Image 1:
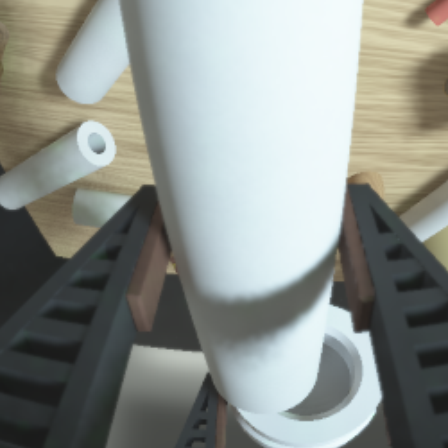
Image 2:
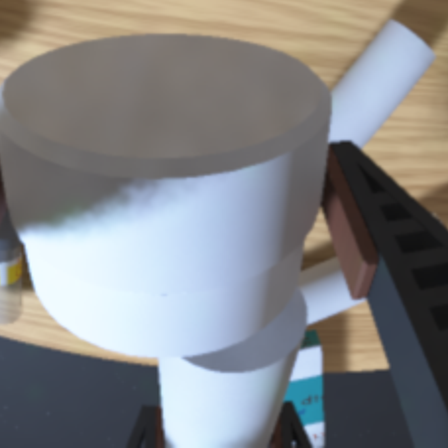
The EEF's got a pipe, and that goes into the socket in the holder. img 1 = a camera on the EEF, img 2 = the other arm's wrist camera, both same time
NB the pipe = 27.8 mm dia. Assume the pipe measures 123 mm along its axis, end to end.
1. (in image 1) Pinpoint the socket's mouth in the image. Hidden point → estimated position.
(307, 370)

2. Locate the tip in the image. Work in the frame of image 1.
(264, 367)

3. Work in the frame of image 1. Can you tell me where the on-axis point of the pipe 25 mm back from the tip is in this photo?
(261, 326)

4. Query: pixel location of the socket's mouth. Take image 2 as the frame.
(165, 255)

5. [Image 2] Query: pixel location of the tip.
(231, 310)

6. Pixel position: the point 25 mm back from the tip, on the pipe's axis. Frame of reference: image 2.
(225, 372)

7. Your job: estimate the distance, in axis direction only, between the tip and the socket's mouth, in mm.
12.5

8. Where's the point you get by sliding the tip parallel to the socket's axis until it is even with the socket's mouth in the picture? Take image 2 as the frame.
(235, 262)

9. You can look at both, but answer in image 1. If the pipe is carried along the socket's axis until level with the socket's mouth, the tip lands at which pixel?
(265, 377)

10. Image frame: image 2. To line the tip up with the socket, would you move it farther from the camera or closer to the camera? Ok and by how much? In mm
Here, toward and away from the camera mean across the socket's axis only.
1.8 mm farther

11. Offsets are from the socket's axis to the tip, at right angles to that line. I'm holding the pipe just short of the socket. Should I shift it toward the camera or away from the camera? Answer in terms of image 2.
I should shift it away from the camera.

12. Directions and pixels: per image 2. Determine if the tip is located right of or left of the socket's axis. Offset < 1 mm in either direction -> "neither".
Right

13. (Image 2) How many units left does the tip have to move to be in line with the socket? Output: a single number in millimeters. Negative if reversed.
11.9

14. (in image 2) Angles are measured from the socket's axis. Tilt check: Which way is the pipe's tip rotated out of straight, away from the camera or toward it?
The tip is rotated 7° toward the camera.

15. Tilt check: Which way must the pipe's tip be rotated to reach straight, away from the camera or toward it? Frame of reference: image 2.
The tip must be rotated 7° away from the camera.
